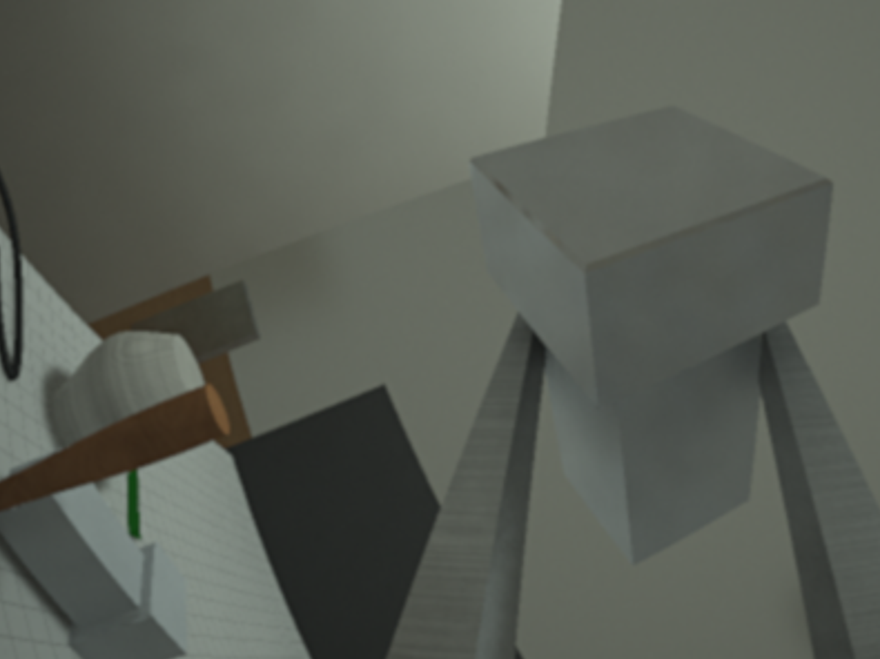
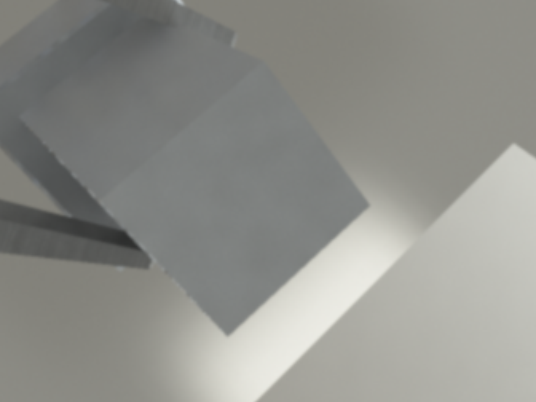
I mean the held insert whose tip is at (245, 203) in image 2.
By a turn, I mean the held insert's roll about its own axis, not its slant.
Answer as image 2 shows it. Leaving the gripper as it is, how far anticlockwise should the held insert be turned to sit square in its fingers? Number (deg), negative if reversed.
31
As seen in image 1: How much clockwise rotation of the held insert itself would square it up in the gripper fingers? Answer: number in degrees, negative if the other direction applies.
31
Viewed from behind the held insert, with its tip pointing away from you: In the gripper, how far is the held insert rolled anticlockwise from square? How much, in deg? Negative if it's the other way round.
31
